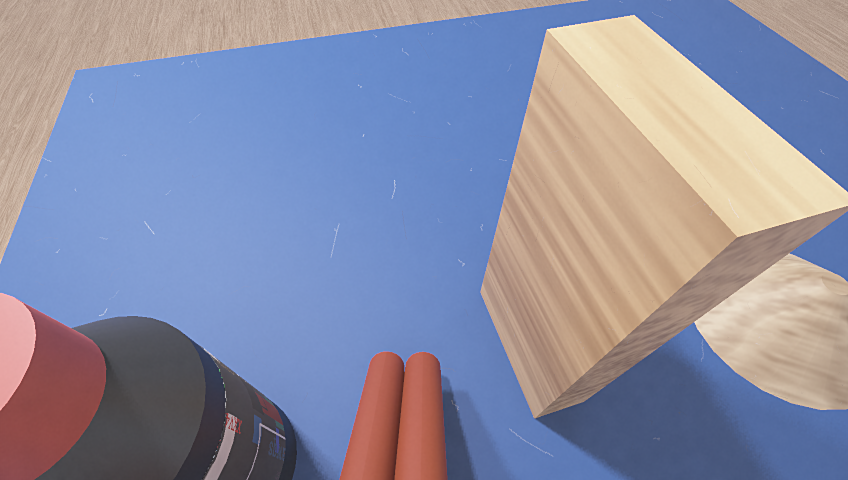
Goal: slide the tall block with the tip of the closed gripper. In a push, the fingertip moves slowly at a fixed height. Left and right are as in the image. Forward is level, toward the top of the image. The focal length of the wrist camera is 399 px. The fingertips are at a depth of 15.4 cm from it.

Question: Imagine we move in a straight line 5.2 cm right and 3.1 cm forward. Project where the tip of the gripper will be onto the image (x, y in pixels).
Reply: (529, 302)

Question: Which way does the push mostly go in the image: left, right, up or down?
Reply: right

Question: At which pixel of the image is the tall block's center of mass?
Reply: (570, 270)

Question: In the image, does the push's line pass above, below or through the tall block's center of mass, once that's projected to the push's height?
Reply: Above it

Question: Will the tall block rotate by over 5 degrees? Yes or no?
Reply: Yes

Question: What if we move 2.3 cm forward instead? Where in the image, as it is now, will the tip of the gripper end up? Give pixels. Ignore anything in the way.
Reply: (406, 318)
